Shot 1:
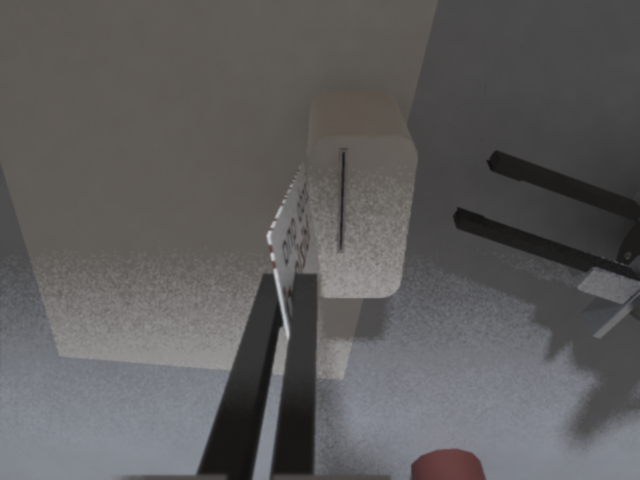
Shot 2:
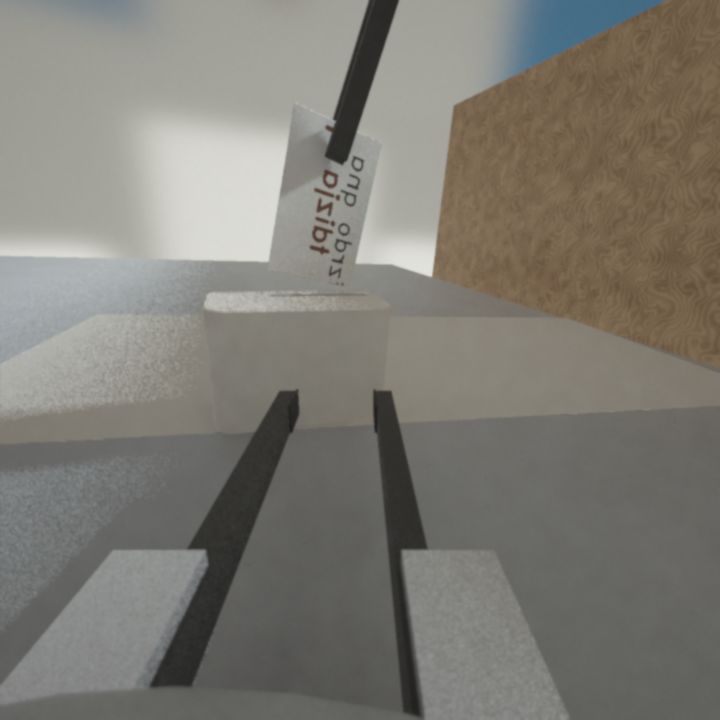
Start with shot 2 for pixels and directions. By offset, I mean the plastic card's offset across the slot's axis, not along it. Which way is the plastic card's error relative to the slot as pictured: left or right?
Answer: Left

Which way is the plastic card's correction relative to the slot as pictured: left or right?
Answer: Right

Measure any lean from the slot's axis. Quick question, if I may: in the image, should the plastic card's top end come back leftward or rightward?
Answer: It should come back 11° leftward.

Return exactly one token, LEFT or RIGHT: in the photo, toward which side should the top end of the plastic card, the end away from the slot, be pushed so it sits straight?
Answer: LEFT

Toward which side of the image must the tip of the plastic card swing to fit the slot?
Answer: Right

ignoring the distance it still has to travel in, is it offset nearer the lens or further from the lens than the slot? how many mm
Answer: further from the lens, 13.8 mm

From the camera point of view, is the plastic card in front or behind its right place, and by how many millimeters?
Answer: Behind, 13.8 mm

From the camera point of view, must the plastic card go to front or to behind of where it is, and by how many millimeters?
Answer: To front, 13.8 mm

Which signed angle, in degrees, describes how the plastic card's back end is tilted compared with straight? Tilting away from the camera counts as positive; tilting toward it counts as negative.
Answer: +7°
